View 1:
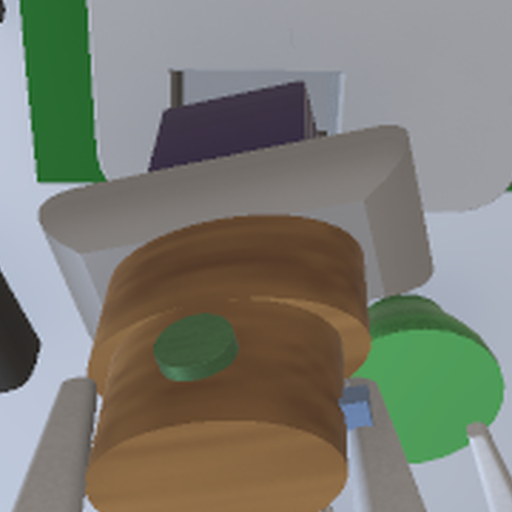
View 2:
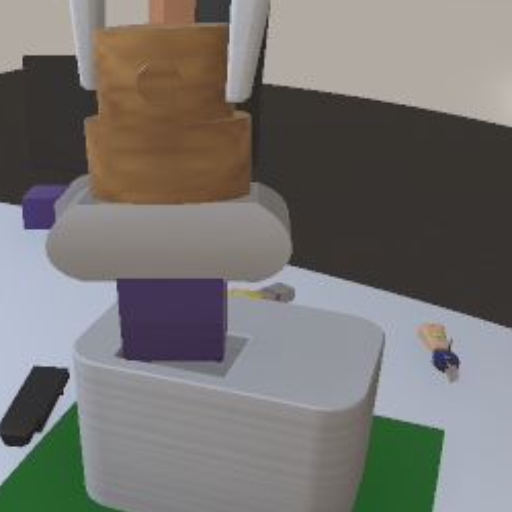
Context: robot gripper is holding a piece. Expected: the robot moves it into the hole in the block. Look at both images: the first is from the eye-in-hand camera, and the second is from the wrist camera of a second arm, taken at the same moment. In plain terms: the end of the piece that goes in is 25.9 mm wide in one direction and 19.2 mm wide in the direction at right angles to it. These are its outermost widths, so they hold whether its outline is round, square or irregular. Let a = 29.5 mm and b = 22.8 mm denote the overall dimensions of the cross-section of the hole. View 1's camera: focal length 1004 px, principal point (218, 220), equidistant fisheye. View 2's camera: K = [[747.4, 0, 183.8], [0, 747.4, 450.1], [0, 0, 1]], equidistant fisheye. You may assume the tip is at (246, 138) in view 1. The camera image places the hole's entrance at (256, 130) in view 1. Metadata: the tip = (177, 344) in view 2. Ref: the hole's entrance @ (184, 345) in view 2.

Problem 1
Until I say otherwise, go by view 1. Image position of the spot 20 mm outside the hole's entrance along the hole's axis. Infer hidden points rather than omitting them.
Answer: (256, 187)
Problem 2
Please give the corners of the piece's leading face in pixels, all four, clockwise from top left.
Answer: (168, 108), (301, 80), (323, 167), (196, 192)
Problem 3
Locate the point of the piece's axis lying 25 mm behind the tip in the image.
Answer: (239, 212)
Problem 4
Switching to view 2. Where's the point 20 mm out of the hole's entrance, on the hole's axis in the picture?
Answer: (184, 276)
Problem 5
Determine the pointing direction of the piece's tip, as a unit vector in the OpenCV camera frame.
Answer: [0.04, 0.80, 0.59]
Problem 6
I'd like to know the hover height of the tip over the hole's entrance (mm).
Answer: 0.6
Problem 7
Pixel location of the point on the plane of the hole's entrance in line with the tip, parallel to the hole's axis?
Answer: (177, 346)
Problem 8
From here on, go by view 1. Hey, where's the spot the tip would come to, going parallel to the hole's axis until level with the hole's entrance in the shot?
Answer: (247, 136)
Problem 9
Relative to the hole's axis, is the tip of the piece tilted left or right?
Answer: Right
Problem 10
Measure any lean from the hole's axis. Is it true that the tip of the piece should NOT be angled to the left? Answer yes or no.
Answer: no
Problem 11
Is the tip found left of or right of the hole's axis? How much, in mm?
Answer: 1.7 mm left
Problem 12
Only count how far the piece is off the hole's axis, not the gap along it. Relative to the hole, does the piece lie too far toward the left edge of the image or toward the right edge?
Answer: It lies too far toward the left edge.
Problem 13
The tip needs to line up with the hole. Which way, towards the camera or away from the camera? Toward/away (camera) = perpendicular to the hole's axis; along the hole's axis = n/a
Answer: Towards
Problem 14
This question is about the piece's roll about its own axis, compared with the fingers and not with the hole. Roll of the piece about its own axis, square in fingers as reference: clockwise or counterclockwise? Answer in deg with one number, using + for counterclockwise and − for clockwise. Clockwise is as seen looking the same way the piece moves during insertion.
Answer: 15
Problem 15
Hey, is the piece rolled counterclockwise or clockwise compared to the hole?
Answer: Counterclockwise
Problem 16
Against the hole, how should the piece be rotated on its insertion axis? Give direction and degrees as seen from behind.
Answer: Clockwise 15°
